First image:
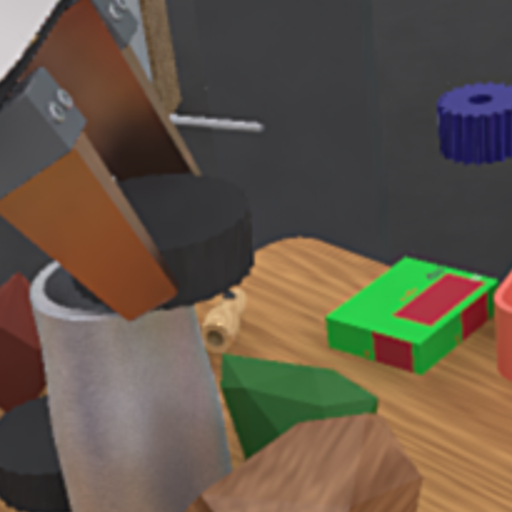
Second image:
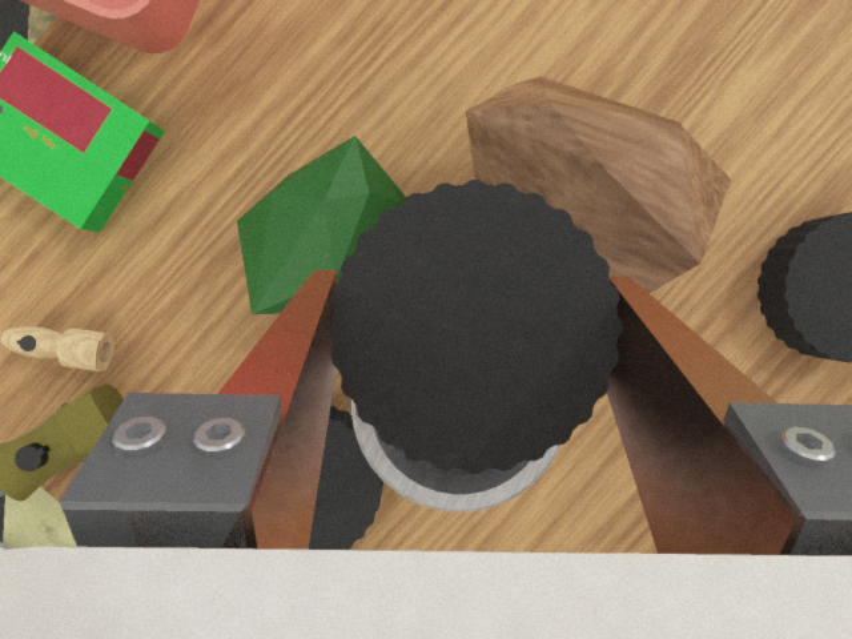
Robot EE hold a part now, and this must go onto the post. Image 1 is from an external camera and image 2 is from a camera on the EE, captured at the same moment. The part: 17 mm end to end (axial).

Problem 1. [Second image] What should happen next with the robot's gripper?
Move the part 1 mm left and 16 mm down in the image. Then guide it straight on.
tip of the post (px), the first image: (108,277)
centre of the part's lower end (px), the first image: (163,268)
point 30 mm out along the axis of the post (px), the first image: (87,178)
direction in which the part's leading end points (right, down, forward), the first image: [0.09, 0.81, 0.57]
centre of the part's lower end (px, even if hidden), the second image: (468,325)
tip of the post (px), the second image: (460,405)
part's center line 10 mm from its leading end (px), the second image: (472,326)
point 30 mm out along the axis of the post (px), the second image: (474,439)
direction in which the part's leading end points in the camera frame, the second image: [0.00, -0.01, 1.00]
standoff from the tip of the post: 2 mm
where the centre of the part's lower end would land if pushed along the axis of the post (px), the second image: (467,324)
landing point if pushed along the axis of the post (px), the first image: (165,276)
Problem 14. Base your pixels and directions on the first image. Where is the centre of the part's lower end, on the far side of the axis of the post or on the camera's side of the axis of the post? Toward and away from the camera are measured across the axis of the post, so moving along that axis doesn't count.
camera's side
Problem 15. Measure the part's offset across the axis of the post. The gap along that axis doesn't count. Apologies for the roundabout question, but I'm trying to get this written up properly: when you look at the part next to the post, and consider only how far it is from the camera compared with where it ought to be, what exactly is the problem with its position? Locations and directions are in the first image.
It's too close to the camera
